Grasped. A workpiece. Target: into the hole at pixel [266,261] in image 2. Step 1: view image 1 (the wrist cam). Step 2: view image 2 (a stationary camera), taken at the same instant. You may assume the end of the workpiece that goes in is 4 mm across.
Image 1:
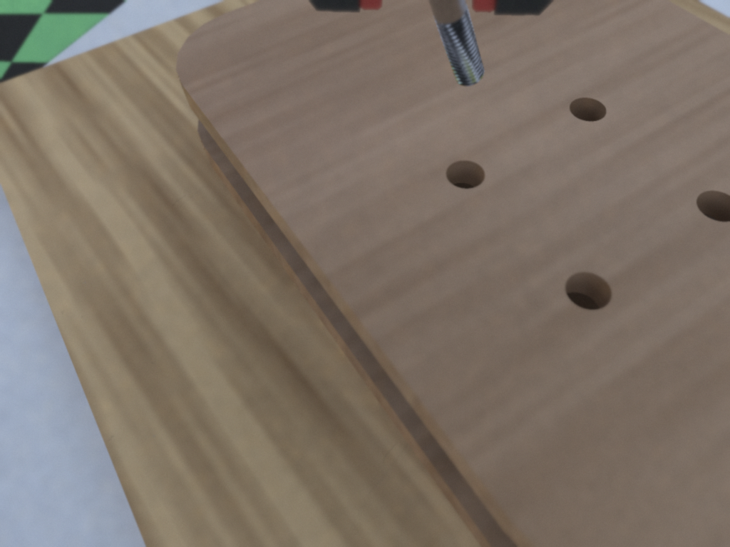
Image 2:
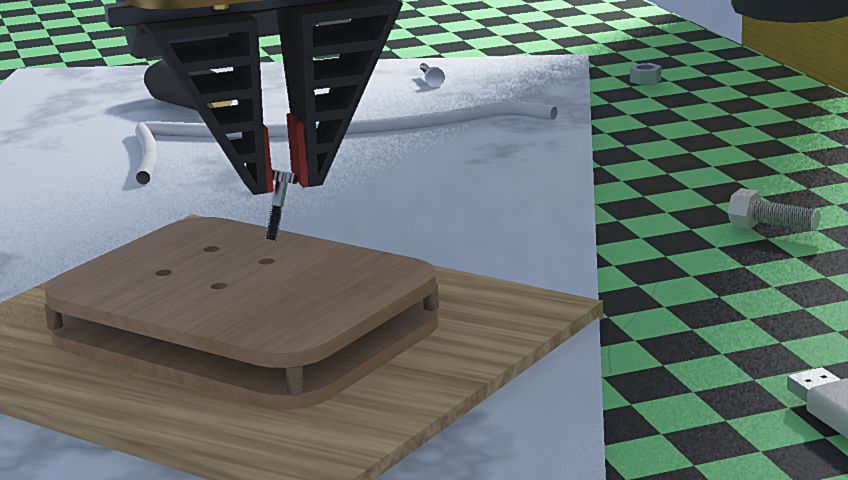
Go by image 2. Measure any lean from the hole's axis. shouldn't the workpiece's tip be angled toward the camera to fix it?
no
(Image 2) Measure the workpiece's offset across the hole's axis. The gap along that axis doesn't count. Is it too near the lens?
Yes
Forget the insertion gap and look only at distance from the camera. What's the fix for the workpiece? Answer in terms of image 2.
Move it away from the camera.
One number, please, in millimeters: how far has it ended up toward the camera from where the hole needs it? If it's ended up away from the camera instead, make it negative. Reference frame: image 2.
+7.9 mm
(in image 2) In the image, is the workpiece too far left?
No
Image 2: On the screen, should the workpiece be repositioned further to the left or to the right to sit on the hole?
It should be repositioned further to the left.
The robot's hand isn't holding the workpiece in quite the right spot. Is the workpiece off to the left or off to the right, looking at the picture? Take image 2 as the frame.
It's off to the right.
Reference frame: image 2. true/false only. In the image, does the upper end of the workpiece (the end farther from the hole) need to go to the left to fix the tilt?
true
